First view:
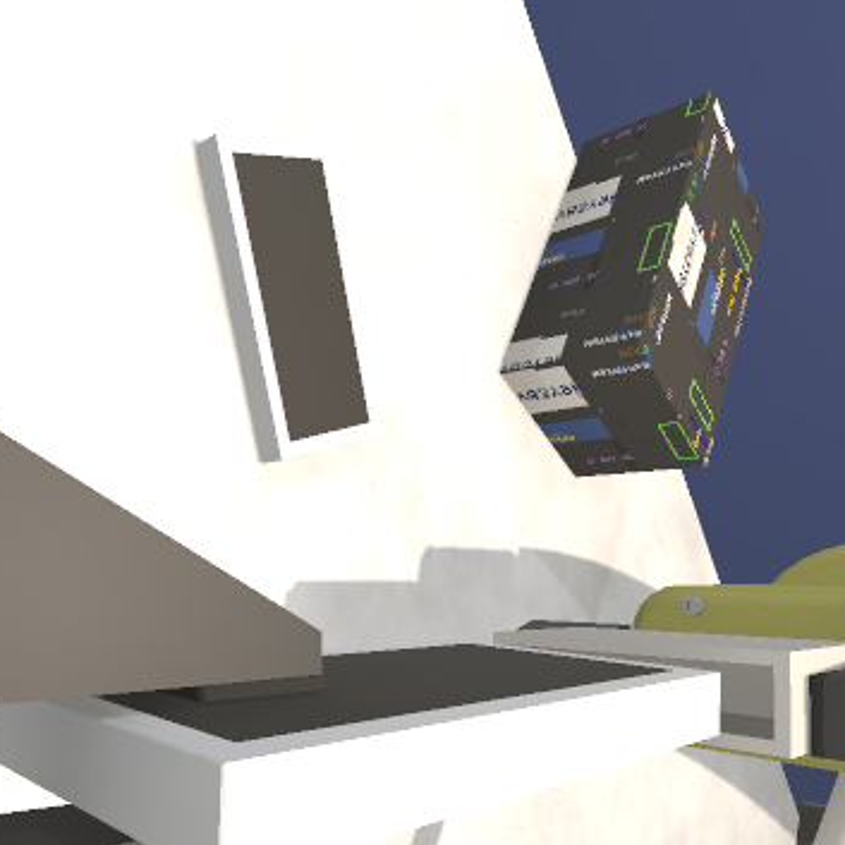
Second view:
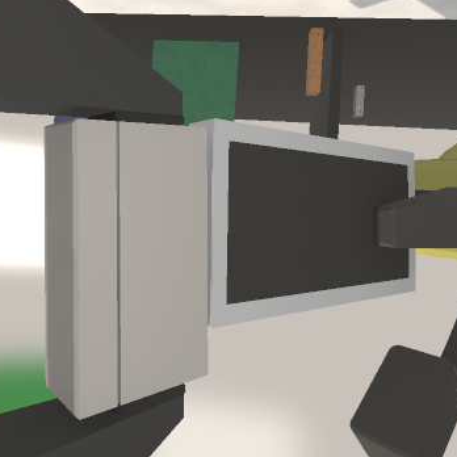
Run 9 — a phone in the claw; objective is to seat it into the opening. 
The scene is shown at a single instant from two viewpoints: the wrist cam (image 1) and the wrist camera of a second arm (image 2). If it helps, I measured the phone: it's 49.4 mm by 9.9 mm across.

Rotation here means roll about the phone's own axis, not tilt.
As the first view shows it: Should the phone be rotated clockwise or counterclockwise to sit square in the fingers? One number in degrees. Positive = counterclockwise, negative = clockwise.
+3

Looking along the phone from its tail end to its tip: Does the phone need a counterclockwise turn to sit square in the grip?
Yes

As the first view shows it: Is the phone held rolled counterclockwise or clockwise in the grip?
Clockwise

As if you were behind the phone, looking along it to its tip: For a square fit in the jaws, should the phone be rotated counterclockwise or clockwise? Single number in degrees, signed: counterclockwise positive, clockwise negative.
+3
